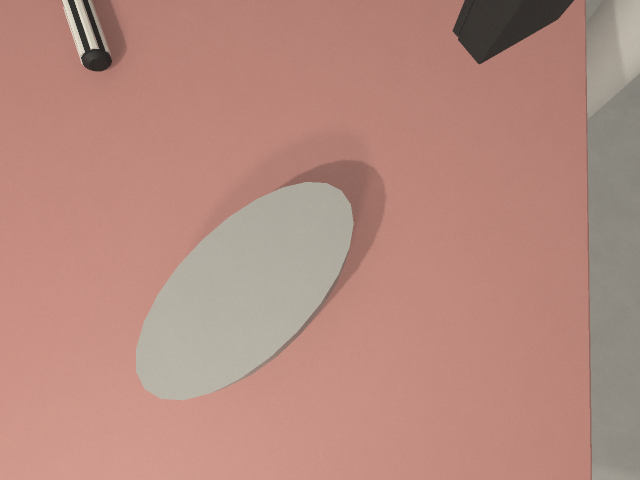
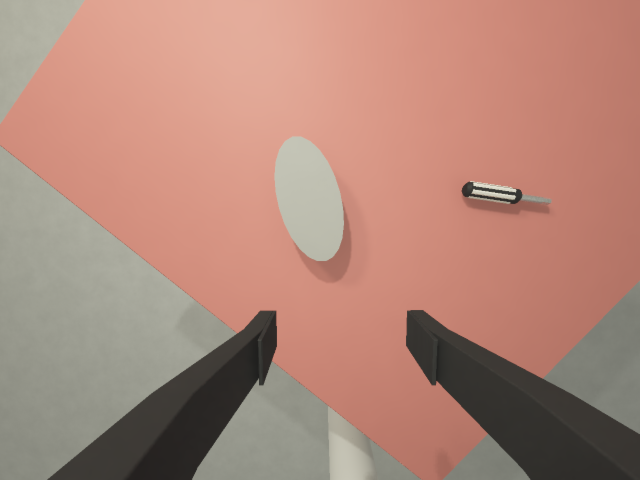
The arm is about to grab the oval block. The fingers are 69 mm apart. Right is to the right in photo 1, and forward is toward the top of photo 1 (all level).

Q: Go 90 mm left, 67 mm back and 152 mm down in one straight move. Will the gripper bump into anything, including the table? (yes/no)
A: yes
